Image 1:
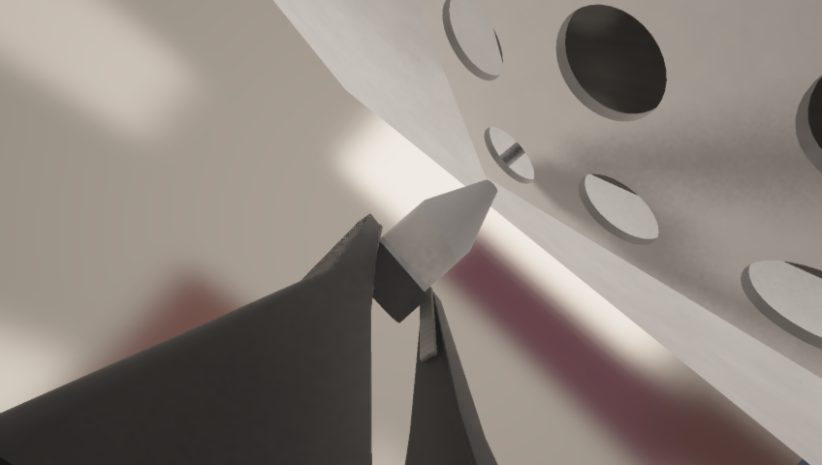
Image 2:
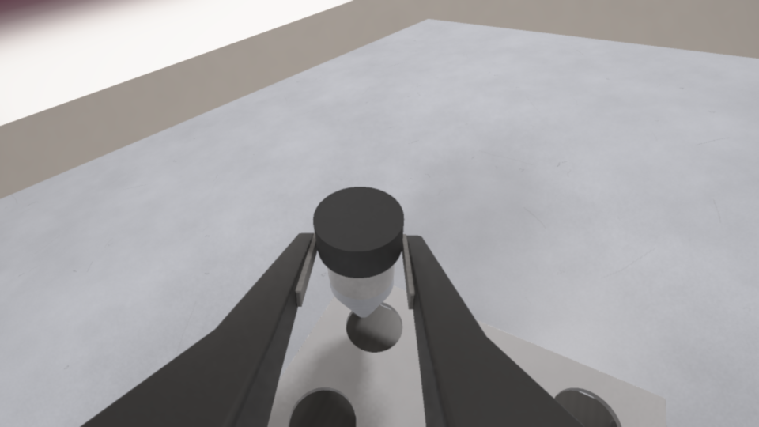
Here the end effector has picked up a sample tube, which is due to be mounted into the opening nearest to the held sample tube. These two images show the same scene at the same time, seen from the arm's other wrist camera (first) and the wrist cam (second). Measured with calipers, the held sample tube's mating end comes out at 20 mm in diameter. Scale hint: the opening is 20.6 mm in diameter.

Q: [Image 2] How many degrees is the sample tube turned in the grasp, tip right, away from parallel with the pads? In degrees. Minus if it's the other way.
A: 1
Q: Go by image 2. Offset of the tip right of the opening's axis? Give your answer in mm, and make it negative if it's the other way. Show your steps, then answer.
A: Tip at (363, 311), opening at (374, 325)
Gap along the axis ≈ 9.2 mm
Pushed straight in, it lands at (363, 324)
Its miss has a component of 10.9 px left
Scale that way ≈ 2.76 px/mm
Offset = 10.9 / 2.76 = 3.9 mm
Final answer: -3.9
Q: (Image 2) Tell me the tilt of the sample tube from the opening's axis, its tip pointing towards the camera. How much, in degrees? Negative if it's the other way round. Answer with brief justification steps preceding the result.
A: If it were straight, the sample tube would be seen about 31° from end-on
It's seen about 31° from end-on
Its back end leans 31 - 31 = 0°
Final answer: 0
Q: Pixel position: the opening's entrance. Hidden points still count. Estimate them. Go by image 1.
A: (508, 156)
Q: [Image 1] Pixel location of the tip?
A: (491, 185)
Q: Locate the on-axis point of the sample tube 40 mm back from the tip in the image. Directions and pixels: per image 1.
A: (389, 275)
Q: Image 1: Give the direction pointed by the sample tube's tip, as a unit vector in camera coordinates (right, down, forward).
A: [0.75, -0.66, 0.09]
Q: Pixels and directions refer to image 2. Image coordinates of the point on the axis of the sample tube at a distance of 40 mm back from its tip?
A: (359, 233)
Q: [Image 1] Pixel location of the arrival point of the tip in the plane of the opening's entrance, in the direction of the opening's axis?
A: (514, 166)
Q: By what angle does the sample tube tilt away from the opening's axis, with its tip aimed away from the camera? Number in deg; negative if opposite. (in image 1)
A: -1
